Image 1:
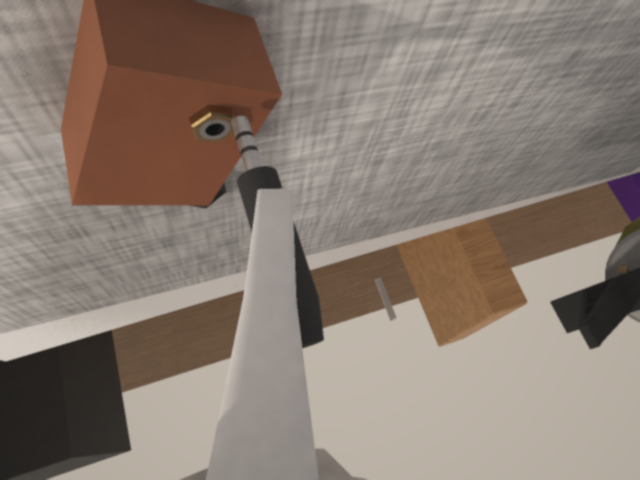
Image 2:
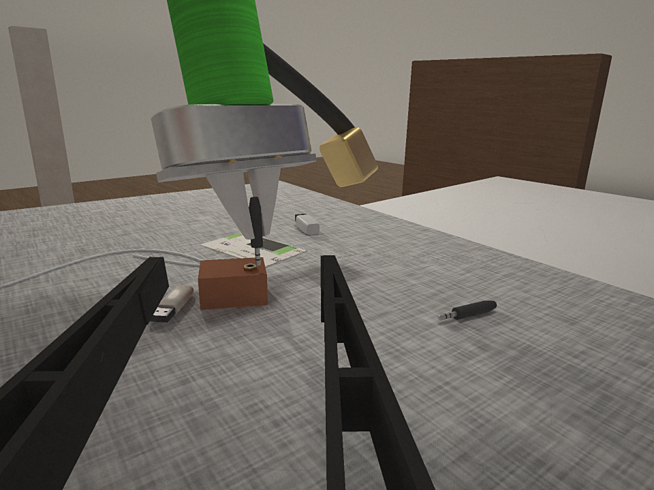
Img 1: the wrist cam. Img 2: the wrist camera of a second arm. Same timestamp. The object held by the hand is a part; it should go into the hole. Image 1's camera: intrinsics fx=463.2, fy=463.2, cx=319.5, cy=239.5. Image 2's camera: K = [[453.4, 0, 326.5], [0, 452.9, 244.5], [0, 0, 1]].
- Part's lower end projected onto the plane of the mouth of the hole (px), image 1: (237, 114)
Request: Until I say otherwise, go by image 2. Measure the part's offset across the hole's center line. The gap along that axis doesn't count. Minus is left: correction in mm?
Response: -5.3 mm
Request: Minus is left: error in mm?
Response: 5.3 mm
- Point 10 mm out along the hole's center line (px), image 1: (226, 169)
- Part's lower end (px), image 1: (239, 119)
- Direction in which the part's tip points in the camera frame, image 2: [0.00, 0.94, 0.34]
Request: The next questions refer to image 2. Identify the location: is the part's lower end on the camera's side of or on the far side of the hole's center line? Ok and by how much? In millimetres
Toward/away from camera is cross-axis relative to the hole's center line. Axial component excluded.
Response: Camera's side, 2.7 mm
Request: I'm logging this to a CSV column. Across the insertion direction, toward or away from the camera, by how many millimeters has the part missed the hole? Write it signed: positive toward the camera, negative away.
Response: 2.7
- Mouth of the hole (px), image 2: (250, 265)
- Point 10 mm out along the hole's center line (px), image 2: (249, 252)
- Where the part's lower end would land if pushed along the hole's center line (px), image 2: (258, 267)
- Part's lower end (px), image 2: (258, 265)
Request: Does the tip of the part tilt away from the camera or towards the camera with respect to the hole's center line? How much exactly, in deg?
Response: Away, 1°
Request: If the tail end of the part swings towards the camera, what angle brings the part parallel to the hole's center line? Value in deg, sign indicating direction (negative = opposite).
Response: -1
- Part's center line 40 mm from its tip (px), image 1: (296, 303)
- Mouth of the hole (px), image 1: (215, 129)
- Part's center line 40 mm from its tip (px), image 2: (254, 208)
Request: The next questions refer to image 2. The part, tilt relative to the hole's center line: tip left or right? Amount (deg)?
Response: Right, 1°
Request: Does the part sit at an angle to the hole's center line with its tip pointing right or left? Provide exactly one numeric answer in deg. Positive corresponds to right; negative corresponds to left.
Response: 1
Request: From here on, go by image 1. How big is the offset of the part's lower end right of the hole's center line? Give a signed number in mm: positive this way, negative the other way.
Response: 5.3
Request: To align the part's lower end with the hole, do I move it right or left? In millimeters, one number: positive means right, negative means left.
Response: -5.3
